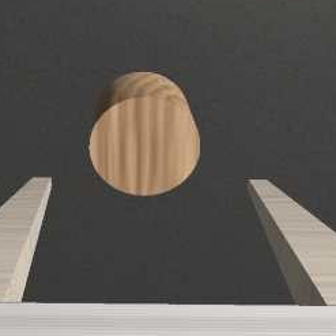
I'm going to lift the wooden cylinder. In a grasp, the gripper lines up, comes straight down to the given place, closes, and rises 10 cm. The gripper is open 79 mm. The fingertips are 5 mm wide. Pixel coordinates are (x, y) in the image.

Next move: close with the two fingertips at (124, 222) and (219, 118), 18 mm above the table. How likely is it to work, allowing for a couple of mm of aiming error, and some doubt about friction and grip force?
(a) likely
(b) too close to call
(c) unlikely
c
